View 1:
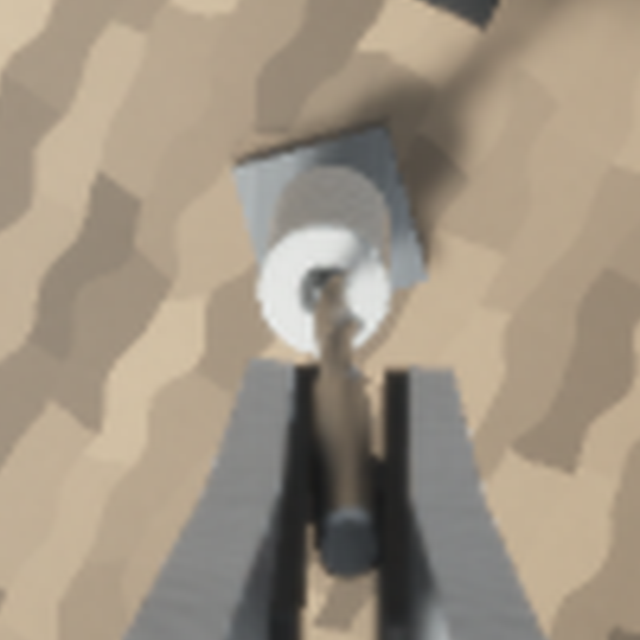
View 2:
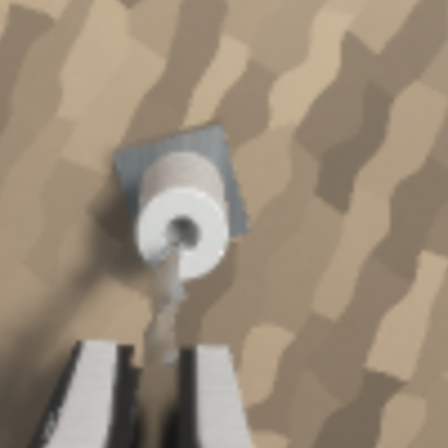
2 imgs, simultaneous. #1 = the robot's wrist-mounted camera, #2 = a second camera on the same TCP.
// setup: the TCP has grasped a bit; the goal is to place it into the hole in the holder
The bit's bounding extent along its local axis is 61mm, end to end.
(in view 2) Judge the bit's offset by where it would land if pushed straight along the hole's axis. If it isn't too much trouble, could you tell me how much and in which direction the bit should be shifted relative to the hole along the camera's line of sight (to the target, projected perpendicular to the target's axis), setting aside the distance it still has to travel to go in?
2 mm toward the camera
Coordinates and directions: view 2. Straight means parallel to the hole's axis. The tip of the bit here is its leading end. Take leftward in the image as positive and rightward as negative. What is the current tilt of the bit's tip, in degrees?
-2.9°
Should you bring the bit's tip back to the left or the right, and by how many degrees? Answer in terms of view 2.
The left, 2.9°
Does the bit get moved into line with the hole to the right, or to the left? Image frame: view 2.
right
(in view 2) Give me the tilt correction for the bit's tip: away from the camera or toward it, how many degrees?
Away from the camera, 7.1°
